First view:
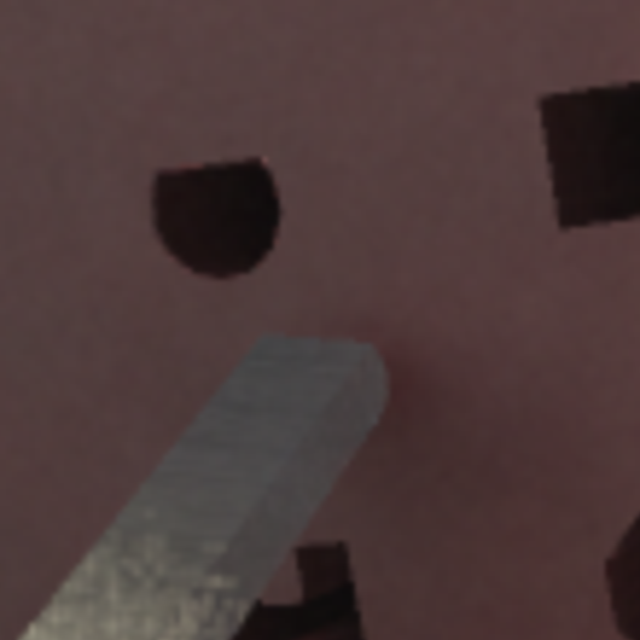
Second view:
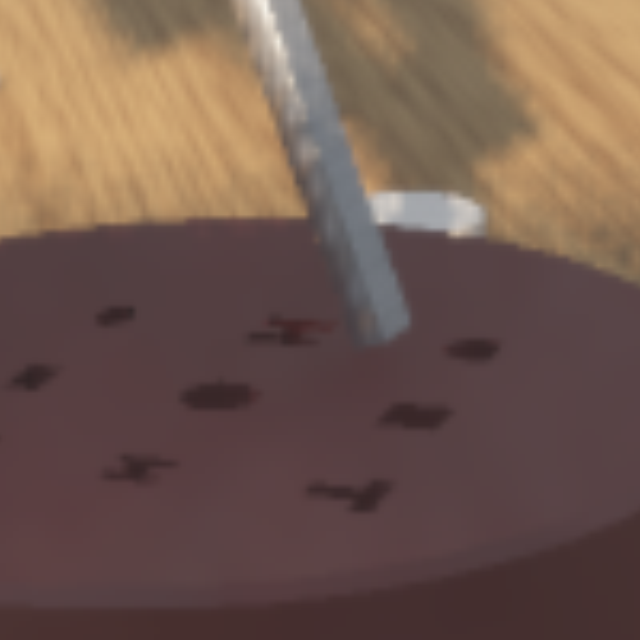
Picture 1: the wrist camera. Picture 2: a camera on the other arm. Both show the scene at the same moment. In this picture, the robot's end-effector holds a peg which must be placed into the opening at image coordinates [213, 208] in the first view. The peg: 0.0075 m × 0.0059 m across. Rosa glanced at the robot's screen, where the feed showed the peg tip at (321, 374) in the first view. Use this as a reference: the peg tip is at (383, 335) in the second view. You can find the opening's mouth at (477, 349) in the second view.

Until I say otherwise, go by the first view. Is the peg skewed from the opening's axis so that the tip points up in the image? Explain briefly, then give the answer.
Tip at (321, 374)
20 mm back along its center line: (185, 560)
If it were straight, that would be at (159, 418)
The difference has a component of 146.6 px down in the image
At about 21.43 px/mm, that's 146.6 / 21.43 = 6.8 mm
Its back end leans asin(6.8 / 20) = 20° that way, so its tip points up in the image
So: Yes
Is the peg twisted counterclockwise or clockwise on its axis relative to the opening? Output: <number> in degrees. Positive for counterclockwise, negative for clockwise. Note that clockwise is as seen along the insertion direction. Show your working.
Across its tip, its midline runs from (256, 368) to (387, 380)
Matched to the opening, that would run from (259, 381) to (384, 368)
So it's rolled about 11° clockwise
So: -11
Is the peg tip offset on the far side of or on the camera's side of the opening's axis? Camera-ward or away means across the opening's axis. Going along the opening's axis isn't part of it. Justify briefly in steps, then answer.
The first view: tip at (321, 374), opening at (213, 208)
The second view: tip at (383, 335), opening at (477, 349)
Let g be the gap along the axis, d the offset away from the first view's camera, and s the offset downward in the first view
s ≈ 9.9 mm
In the first view it looks -4.4 mm out along the axis: 0.42 g + 0.9 d - 0.07 s = -4.4
In the second view it looks 1.6 mm out along the axis: 0.94 g + 0.32 d + 0.08 s = 1.6
Solving: g = 2.7 mm, d = -5.4 mm
So: Camera's side
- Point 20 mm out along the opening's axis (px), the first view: (43, 226)
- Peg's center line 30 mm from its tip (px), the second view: (297, 90)
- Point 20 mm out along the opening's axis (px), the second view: (477, 183)
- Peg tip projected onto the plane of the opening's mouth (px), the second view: (384, 358)
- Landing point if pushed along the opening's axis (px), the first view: (341, 369)
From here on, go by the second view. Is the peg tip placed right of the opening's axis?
No
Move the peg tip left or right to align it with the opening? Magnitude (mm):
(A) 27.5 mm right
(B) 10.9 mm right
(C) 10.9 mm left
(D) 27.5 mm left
B
